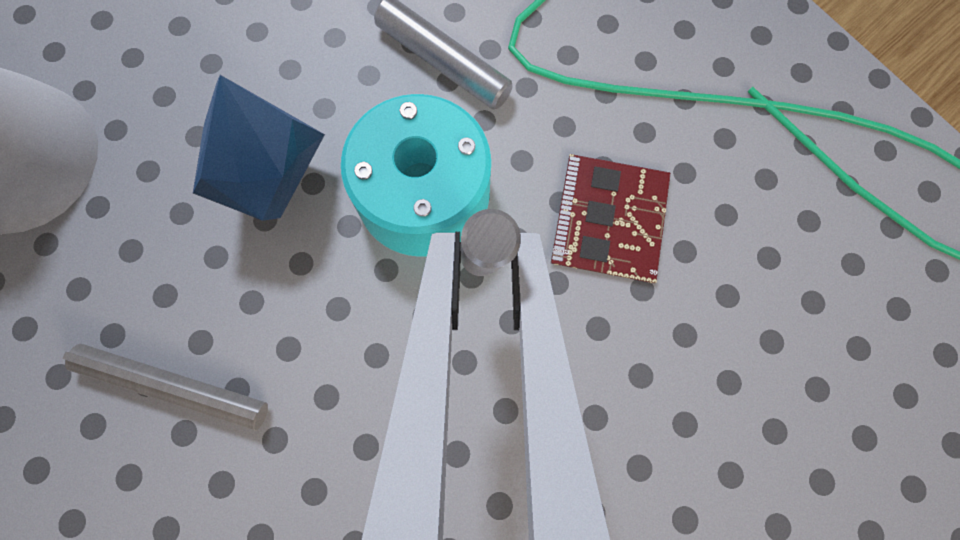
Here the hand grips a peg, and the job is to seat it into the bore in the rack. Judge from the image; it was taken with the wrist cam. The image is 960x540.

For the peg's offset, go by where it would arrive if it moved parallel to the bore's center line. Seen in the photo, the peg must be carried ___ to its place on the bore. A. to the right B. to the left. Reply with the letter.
B
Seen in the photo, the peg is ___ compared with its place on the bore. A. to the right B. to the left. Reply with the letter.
A
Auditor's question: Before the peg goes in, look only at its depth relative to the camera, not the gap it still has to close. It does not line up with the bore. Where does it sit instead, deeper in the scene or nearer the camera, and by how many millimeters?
Nearer the camera, 38 mm
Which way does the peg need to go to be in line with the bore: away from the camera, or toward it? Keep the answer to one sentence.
It needs to go away from the camera.
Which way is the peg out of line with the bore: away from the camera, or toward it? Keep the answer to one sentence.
It is out of line toward the camera.
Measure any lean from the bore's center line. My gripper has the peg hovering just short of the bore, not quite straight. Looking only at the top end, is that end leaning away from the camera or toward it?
Toward the camera.
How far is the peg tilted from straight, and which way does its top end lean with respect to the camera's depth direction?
12 degrees, top end toward the camera
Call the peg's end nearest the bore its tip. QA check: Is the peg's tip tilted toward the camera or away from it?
The tip is tilted 12° away from the camera.
